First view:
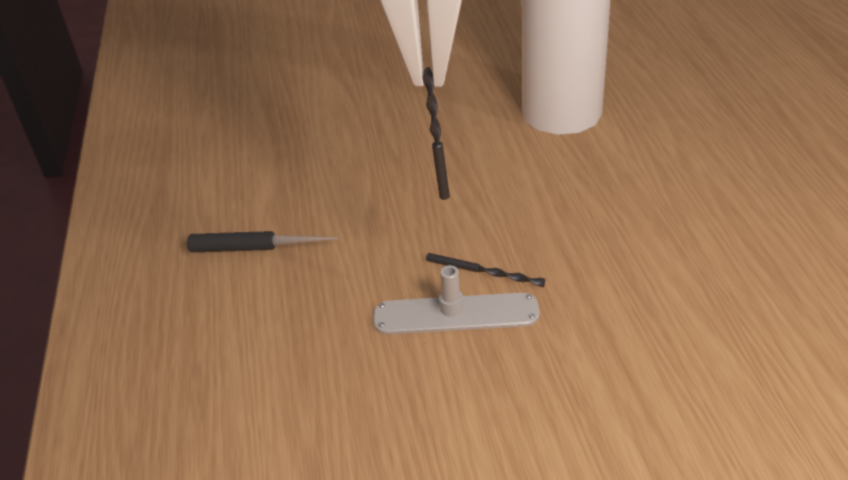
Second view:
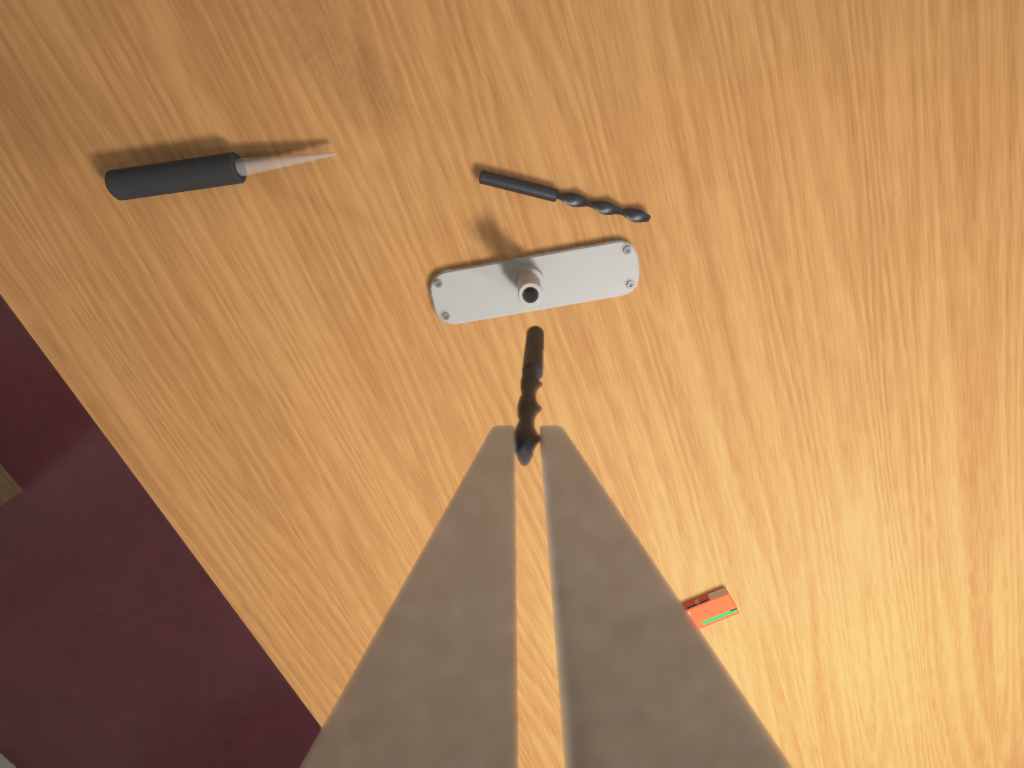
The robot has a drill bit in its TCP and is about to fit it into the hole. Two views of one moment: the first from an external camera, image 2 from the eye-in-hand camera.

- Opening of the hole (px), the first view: [449, 271]
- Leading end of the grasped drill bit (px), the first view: [444, 197]
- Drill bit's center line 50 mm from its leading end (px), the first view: [434, 126]
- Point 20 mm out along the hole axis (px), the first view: [447, 247]
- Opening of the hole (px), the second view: [530, 295]
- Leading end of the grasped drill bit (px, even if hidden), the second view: [535, 333]
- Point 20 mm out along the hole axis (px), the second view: [531, 306]
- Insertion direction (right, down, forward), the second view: [0.00, -0.39, 0.92]
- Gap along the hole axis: 59.7 mm
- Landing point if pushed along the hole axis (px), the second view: [530, 294]
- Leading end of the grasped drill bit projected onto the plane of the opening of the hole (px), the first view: [449, 270]
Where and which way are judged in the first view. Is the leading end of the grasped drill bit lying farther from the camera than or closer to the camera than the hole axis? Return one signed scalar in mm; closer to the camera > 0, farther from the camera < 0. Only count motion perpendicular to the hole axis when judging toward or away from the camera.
-0.4
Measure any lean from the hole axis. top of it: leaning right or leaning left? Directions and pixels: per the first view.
left
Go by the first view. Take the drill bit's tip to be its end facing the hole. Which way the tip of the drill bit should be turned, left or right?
It should be turned to the left.
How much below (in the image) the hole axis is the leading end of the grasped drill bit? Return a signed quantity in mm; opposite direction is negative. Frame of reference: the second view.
-0.4
